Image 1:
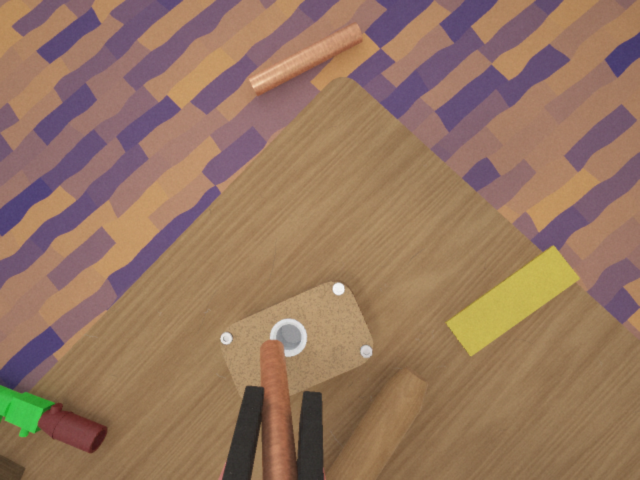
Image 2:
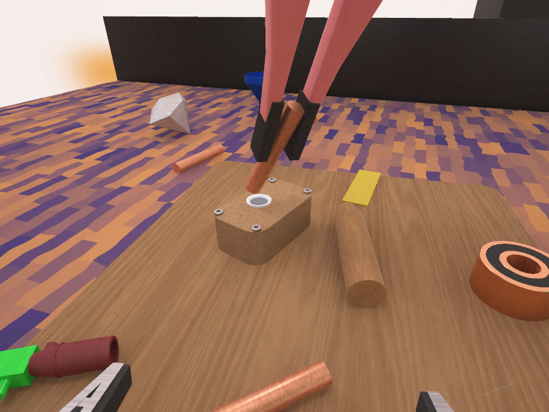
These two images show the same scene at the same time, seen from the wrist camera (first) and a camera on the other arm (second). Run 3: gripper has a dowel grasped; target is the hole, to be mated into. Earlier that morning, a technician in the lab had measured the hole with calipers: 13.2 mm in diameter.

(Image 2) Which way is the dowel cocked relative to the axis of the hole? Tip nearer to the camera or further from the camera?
further
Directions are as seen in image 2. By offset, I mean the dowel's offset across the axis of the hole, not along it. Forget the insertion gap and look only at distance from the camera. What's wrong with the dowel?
Too close to the camera.
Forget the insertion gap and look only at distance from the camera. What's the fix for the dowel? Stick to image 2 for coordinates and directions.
Move it away from the camera.
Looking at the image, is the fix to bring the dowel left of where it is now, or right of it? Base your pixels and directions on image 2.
The fix is to bring it right.
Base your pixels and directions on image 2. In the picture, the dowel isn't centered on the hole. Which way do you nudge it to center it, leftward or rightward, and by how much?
Rightward, 4.0 mm
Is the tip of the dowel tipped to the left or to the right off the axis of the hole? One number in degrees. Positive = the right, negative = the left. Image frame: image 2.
-23
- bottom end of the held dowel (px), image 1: [272, 349]
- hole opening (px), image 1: [288, 337]
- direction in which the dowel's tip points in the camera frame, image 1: [-0.16, -0.39, 0.91]
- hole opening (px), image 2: [258, 199]
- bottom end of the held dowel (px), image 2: [252, 187]
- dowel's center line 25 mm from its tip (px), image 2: [266, 162]
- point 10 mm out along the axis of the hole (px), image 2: [258, 187]
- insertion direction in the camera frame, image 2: [0.00, 0.87, 0.50]
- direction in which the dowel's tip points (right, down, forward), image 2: [-0.41, 0.62, 0.67]
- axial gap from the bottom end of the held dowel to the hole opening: 12.8 mm
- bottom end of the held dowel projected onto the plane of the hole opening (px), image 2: [253, 203]
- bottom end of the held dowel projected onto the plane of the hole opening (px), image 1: [276, 343]
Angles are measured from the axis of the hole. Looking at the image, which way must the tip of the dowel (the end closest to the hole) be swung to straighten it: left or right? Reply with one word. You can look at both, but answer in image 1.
right
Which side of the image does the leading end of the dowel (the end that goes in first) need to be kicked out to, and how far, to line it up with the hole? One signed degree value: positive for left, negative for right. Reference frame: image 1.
-13°
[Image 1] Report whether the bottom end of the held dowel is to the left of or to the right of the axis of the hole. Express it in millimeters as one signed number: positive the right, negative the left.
-5.8
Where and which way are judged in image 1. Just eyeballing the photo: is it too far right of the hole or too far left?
It's too far left.
